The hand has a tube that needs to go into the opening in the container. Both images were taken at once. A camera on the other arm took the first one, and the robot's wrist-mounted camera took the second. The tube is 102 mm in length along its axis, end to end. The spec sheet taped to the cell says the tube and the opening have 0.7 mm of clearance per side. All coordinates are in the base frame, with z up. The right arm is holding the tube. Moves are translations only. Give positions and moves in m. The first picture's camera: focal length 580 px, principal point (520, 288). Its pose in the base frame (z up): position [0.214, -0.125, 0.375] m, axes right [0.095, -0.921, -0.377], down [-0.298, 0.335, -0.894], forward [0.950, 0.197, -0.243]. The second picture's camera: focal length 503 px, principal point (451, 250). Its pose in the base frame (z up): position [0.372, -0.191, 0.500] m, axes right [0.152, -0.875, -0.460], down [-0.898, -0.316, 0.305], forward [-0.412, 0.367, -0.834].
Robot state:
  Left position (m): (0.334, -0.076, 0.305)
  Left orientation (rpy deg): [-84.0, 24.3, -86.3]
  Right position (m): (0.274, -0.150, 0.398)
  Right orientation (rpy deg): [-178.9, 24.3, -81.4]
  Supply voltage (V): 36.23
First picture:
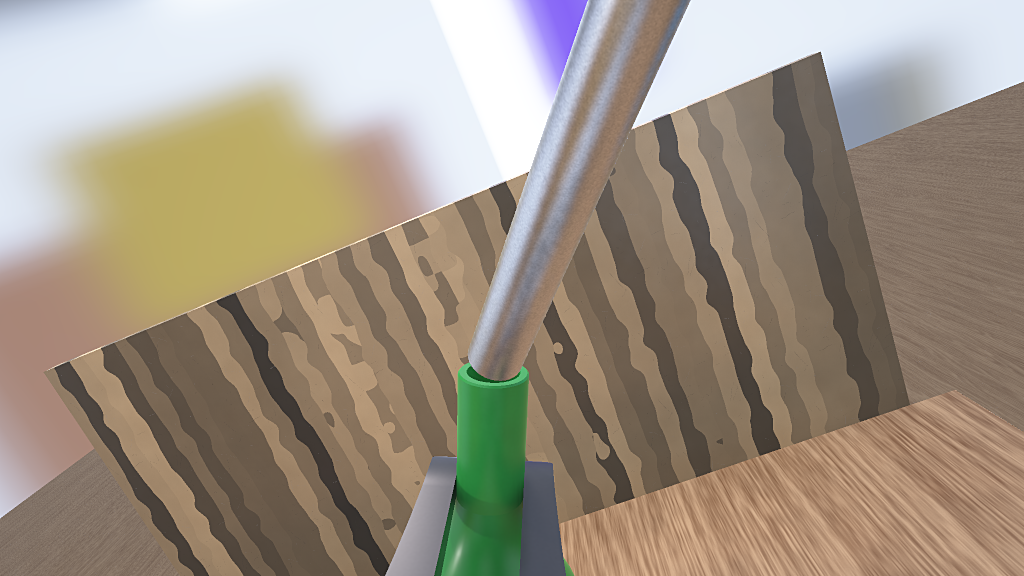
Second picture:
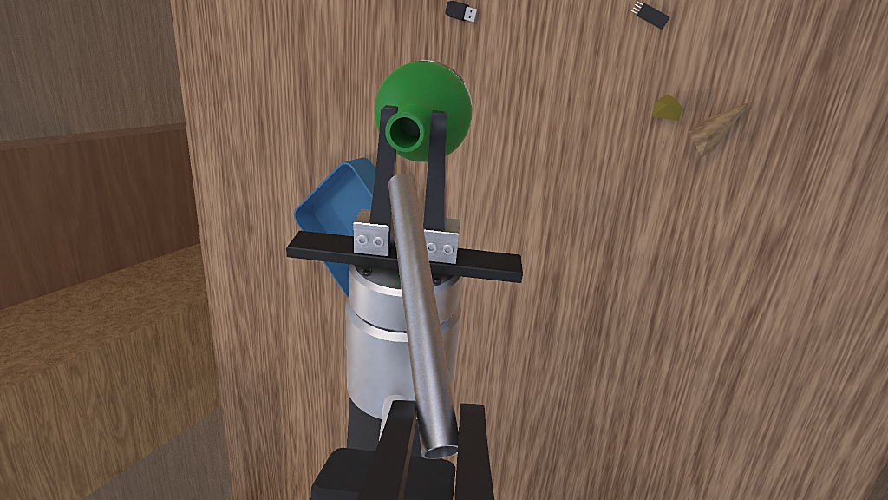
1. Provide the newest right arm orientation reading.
[-178.9, 24.3, -81.4]
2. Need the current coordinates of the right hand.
(0.274, -0.150, 0.398)
